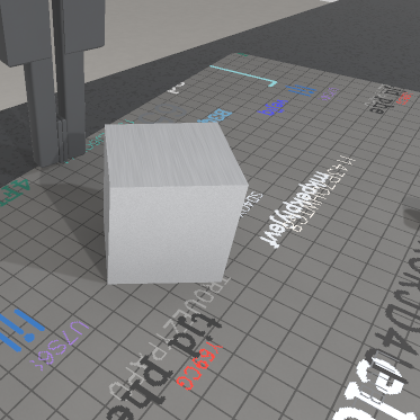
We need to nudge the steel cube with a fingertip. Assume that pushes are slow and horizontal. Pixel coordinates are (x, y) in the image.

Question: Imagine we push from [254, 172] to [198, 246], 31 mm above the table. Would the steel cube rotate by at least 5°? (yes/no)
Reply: yes
